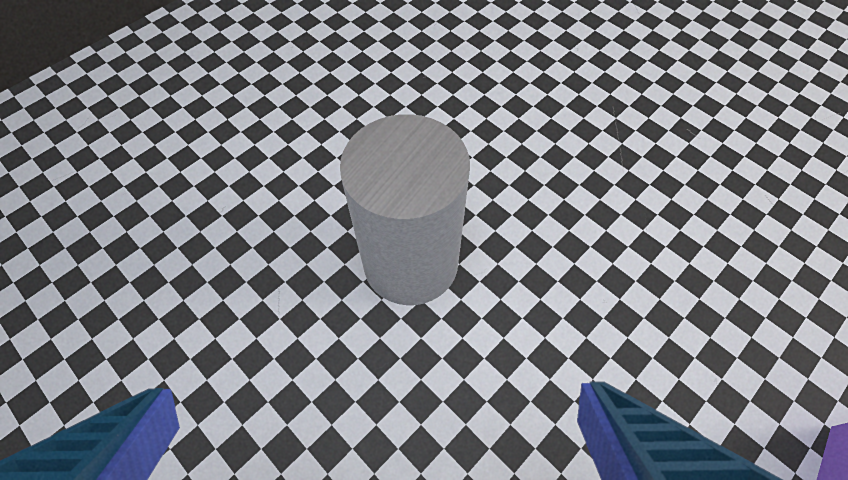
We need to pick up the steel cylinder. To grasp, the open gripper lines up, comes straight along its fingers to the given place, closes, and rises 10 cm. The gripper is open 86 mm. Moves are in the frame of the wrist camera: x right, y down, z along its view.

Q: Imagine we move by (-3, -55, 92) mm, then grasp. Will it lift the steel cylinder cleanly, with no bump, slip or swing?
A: Yes.
